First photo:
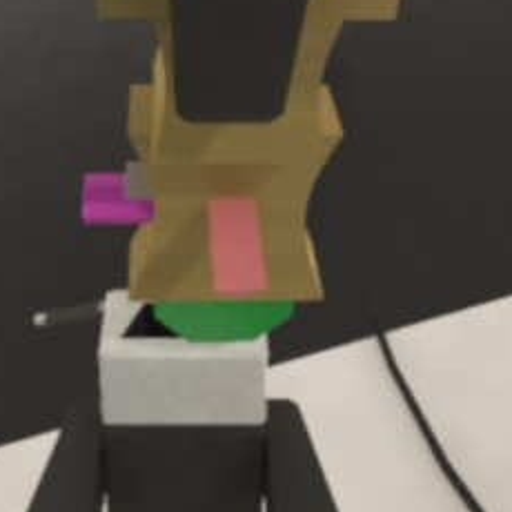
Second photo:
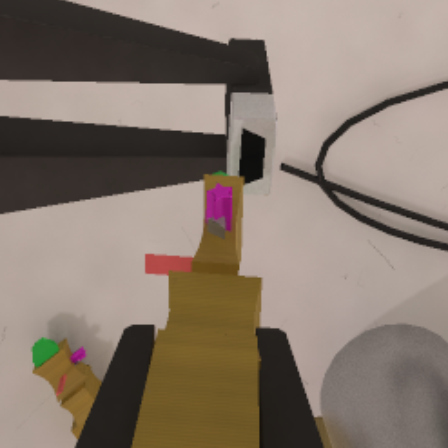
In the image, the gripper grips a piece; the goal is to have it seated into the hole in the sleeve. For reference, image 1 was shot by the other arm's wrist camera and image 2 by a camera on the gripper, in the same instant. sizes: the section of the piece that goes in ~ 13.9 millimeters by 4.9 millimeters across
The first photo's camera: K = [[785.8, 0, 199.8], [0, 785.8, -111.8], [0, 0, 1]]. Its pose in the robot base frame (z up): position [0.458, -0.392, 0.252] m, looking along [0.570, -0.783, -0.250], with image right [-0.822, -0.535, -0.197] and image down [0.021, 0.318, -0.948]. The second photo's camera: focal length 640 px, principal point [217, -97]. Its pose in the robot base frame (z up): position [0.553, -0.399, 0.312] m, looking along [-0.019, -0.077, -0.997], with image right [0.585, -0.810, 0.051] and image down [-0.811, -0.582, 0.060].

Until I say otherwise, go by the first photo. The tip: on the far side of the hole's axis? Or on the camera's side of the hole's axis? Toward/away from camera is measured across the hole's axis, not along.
camera's side
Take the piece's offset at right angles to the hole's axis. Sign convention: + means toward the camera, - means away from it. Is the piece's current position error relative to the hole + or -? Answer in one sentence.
The error is +.
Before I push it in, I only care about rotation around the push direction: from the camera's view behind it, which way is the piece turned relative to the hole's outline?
Counterclockwise
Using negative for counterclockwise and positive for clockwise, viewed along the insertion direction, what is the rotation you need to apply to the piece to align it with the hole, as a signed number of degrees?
+2°
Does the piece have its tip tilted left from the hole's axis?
yes
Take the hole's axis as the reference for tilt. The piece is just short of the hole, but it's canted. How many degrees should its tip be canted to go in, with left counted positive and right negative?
-2°
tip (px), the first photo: [220, 332]
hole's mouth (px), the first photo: [184, 320]
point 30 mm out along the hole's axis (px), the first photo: [182, 88]
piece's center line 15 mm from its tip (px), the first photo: [226, 223]
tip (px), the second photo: [225, 185]
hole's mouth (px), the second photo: [252, 158]
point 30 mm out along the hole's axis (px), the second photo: [262, 275]
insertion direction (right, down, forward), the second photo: [0.00, -0.25, 0.97]
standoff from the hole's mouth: 4 mm
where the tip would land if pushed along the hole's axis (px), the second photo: [225, 173]
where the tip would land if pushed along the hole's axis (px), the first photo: [219, 359]
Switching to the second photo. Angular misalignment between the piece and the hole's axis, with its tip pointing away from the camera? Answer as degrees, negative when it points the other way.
-1
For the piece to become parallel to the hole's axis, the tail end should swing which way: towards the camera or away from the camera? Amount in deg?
1° towards
